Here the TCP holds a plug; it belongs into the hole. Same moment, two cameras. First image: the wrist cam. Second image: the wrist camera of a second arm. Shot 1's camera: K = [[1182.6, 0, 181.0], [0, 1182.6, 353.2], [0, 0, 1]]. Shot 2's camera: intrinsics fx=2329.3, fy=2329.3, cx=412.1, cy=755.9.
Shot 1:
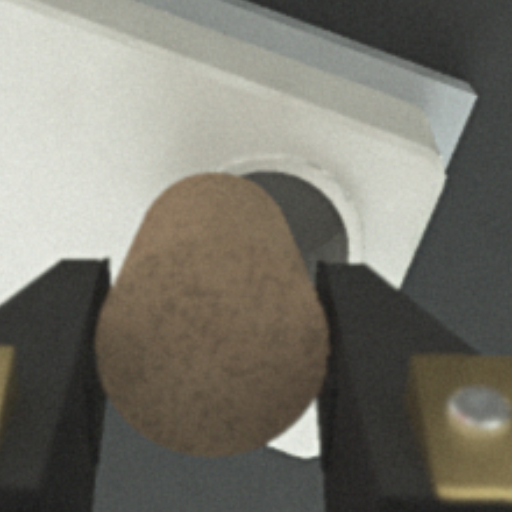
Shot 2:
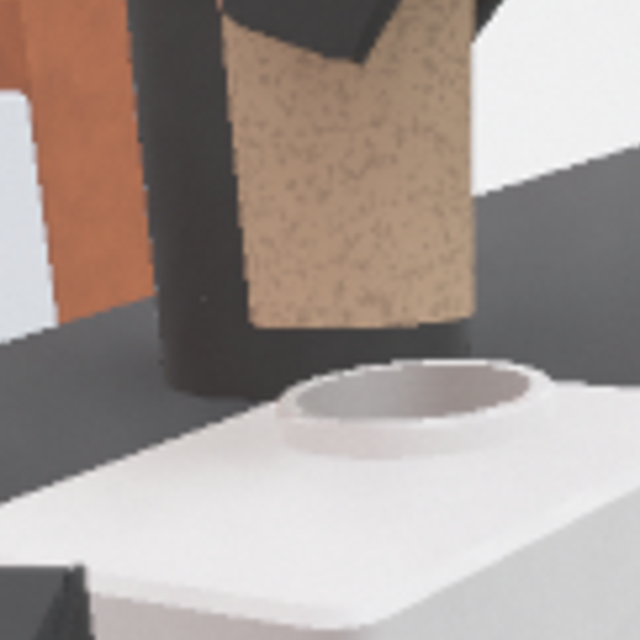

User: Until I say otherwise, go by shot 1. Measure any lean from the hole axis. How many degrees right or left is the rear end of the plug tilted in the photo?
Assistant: 7° right.

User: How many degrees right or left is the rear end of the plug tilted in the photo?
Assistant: 7° right.

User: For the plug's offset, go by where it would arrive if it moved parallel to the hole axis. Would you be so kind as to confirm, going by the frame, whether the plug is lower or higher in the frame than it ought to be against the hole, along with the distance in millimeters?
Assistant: Higher, 2.6 mm

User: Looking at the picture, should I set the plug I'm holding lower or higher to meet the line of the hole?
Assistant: lower

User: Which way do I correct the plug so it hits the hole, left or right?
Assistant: right

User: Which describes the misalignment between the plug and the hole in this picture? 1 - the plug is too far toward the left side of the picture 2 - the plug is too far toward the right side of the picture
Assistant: 1
